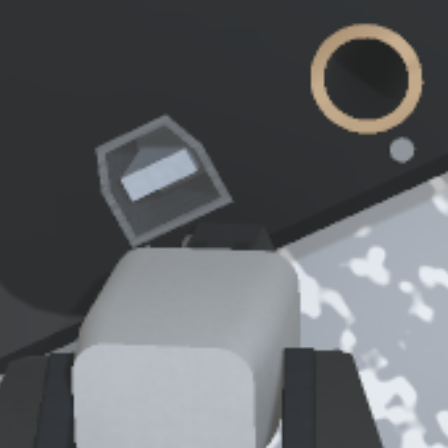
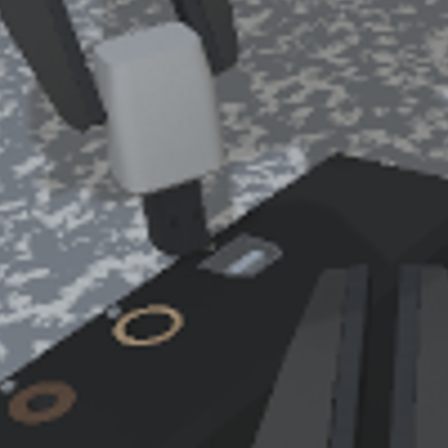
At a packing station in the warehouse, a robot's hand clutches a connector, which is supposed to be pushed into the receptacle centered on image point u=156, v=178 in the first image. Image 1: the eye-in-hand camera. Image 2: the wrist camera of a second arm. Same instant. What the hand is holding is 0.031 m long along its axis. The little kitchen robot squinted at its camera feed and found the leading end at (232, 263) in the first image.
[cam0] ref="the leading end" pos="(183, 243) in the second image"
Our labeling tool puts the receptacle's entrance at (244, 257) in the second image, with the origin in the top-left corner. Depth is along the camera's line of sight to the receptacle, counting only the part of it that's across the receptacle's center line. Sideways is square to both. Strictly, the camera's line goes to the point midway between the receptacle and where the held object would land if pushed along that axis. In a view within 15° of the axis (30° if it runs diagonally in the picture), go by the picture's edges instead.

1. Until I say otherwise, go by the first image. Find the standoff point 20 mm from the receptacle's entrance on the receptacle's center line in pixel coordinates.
(107, 258)
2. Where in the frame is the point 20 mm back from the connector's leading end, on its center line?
(191, 352)
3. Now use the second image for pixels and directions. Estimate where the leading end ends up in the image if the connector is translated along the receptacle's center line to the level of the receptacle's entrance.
(184, 251)
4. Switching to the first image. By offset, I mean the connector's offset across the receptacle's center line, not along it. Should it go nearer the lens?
Yes
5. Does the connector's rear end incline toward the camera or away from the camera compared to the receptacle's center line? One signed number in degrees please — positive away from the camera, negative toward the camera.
0
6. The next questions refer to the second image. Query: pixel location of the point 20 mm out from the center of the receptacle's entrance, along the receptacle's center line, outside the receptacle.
(222, 130)
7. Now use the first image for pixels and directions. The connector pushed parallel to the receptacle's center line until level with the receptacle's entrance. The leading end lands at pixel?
(234, 257)
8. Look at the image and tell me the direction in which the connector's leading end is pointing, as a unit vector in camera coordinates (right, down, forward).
[0.14, -0.36, 0.92]
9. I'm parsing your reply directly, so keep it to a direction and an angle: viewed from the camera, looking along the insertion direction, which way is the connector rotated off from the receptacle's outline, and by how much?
clockwise 27°
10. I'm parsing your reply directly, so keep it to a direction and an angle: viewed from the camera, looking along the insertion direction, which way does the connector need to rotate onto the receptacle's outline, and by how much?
counterclockwise 27°
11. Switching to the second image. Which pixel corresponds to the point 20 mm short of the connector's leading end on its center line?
(159, 118)
